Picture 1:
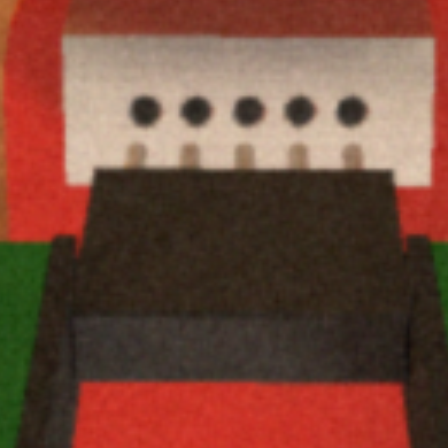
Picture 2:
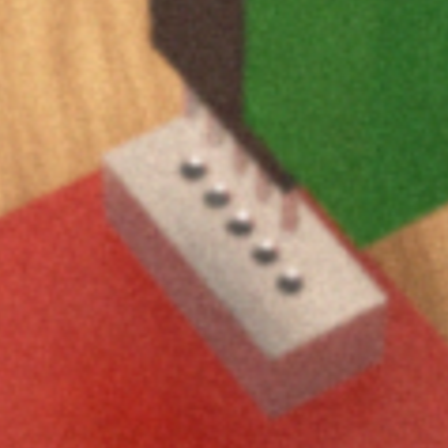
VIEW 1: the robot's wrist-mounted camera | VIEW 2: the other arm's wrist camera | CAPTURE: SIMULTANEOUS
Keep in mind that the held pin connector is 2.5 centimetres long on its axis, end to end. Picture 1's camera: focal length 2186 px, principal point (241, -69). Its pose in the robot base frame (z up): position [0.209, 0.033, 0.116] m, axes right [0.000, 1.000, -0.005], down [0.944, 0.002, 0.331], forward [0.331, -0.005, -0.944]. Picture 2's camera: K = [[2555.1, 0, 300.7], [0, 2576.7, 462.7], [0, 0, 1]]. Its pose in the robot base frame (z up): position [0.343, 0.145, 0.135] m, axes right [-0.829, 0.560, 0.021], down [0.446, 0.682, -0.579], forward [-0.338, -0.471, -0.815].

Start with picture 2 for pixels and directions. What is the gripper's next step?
It's lined up and straight, so slide it straight in.
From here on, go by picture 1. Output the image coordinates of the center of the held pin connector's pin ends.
(244, 152)
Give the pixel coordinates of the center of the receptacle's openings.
(248, 112)
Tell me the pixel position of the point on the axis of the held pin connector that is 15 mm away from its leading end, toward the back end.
(242, 262)
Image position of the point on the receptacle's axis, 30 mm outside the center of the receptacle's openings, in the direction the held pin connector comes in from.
(247, 335)
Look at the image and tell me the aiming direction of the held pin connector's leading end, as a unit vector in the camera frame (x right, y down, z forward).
[0.01, -0.33, 0.94]
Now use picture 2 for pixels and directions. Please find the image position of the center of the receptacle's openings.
(241, 225)
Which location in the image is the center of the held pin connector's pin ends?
(239, 169)
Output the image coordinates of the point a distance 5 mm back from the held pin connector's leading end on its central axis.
(239, 125)
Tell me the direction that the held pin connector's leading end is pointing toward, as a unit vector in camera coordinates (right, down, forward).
[-0.01, 0.58, 0.81]
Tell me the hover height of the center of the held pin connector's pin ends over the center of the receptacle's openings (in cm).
0.64
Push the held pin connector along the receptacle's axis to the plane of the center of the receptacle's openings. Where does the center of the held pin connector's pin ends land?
(239, 223)
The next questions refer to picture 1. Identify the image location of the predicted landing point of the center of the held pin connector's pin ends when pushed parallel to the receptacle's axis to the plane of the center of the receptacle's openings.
(245, 111)
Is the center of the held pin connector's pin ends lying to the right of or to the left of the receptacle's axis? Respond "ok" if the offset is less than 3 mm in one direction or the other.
ok
